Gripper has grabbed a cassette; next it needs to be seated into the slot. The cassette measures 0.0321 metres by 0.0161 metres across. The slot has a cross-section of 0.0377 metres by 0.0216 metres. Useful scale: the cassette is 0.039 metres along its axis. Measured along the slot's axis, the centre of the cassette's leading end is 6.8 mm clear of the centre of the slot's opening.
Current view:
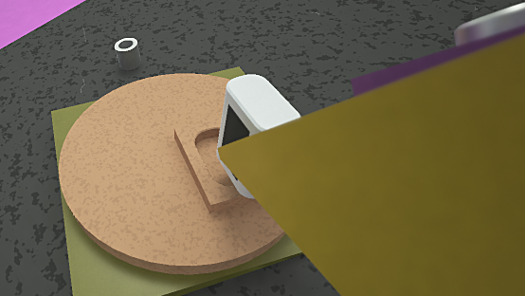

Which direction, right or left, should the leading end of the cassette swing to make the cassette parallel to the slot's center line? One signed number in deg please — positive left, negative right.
0

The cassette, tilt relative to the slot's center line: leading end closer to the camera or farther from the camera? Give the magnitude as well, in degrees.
0 degrees

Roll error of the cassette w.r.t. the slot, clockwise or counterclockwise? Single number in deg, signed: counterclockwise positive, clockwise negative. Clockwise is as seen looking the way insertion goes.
+2

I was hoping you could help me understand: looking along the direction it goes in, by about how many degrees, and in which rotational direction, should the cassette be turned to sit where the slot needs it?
2° clockwise

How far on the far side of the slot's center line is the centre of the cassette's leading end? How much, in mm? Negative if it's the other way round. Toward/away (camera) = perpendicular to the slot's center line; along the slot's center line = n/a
-13

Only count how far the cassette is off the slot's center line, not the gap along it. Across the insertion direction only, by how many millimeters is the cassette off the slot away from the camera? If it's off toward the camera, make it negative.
-13 mm
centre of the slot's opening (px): (223, 154)
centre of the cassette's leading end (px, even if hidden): (243, 169)
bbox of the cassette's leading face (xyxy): [218, 144, 271, 198]
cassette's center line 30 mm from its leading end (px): (257, 118)
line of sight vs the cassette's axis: 40 degrees
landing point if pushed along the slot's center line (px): (240, 178)
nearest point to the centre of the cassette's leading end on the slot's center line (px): (225, 144)
